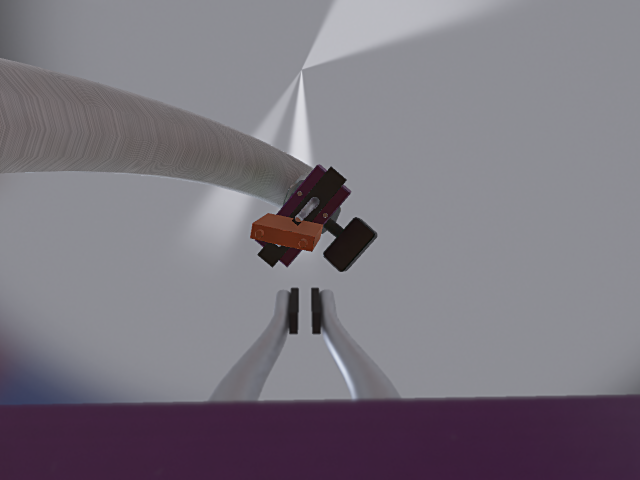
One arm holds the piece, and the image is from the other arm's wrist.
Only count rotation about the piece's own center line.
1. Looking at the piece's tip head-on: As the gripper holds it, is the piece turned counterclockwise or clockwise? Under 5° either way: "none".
Counterclockwise
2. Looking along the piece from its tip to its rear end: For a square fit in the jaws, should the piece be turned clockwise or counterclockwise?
Clockwise
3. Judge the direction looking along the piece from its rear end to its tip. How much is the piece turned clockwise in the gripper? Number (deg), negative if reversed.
+29
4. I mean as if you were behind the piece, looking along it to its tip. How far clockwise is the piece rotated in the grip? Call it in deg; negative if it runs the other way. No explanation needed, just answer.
+29
